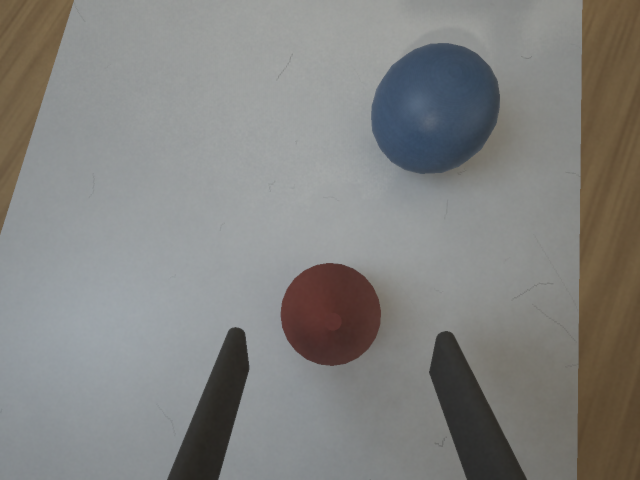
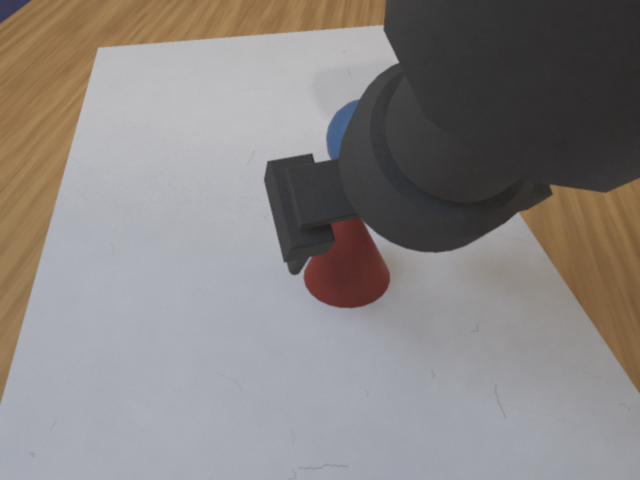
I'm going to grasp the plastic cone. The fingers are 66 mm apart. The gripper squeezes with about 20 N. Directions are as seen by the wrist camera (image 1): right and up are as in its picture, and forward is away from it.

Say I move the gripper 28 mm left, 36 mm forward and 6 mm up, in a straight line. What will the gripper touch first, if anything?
The plastic cone

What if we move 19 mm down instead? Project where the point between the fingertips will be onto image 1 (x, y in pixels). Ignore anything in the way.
(339, 404)
